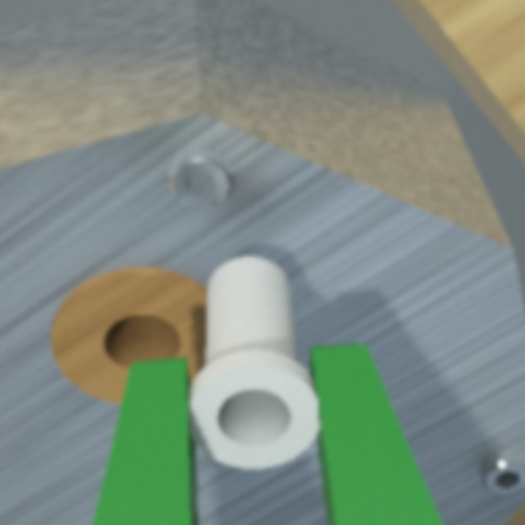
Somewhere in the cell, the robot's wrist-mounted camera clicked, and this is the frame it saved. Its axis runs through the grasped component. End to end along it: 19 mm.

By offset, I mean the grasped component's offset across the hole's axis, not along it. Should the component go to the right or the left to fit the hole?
It should go to the left.

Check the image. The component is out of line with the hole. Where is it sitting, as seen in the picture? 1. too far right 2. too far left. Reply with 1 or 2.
1

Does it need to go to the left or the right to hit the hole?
left

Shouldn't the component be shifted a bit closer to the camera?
No

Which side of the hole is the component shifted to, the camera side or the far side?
The camera side, 14.8 mm.

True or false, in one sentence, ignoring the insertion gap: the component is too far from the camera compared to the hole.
False, it is not too far from the camera.

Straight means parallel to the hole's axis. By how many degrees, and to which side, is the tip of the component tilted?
2° to the right

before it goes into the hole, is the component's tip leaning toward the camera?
no

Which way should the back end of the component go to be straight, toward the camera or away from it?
Away from the camera, by 6°.

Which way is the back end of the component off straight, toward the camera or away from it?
Toward the camera, by 6°.
